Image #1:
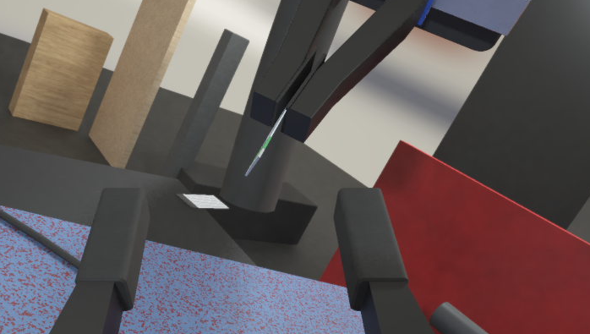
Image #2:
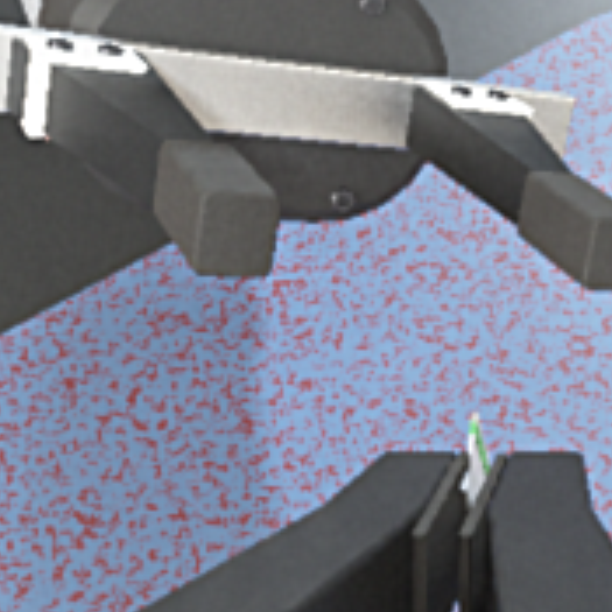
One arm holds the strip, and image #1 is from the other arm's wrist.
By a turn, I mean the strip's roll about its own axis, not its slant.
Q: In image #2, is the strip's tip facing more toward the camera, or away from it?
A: away

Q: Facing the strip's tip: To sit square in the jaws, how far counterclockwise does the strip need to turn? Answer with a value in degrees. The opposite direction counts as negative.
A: 14
